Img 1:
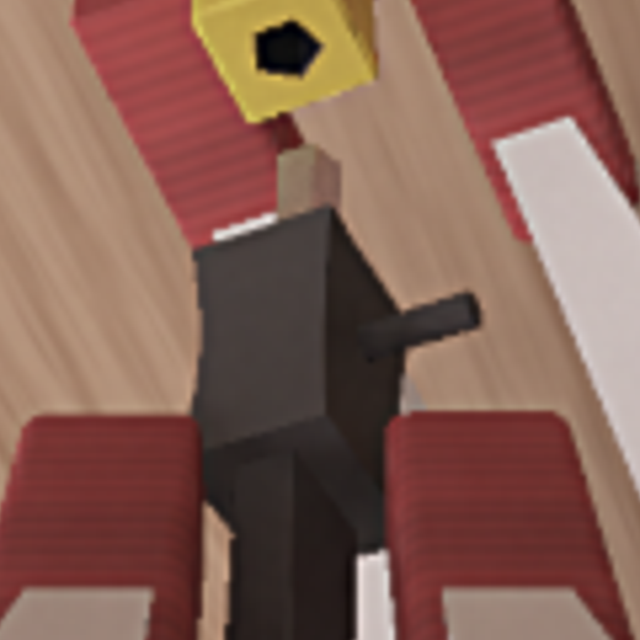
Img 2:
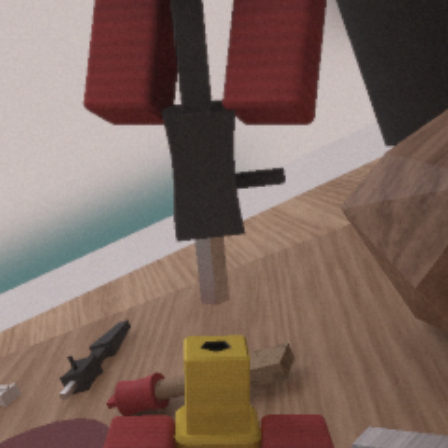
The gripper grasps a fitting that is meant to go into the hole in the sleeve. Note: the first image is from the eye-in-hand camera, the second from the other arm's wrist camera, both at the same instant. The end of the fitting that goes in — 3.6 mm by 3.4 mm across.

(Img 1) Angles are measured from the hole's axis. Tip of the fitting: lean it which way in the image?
Left

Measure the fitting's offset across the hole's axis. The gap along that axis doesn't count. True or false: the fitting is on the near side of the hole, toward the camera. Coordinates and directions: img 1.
False

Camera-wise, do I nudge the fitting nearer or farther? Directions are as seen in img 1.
nearer

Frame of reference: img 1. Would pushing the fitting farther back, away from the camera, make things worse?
Yes

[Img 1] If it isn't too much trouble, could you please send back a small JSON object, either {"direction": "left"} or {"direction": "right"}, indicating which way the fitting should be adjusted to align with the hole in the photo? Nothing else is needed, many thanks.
{"direction": "left"}

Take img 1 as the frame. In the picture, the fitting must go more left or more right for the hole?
More left

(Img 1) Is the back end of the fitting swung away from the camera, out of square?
Yes
